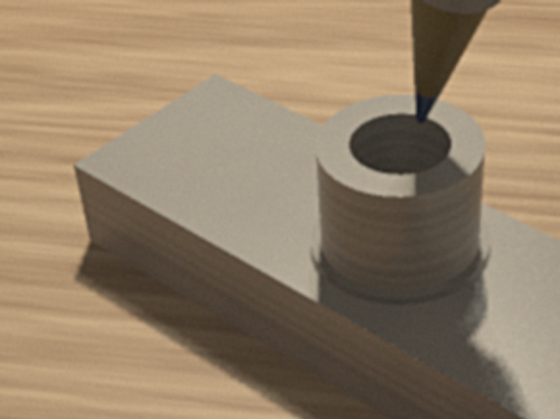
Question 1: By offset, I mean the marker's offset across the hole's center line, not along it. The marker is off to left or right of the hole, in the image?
Right

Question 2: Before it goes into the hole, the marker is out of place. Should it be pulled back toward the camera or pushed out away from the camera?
Pulled back

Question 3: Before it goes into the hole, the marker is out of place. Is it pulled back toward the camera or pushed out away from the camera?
Pushed out

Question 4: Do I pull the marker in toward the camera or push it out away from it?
Pull it in toward the camera, 4.6 mm.

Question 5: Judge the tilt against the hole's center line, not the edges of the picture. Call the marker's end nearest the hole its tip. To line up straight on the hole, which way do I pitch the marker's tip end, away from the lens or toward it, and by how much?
Toward the lens, 5.3°

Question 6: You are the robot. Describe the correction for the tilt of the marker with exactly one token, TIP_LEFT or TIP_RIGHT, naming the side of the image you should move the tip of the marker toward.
TIP_RIGHT

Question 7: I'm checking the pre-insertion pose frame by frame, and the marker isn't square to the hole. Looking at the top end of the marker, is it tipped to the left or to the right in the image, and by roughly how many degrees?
To the right, about 10.1°
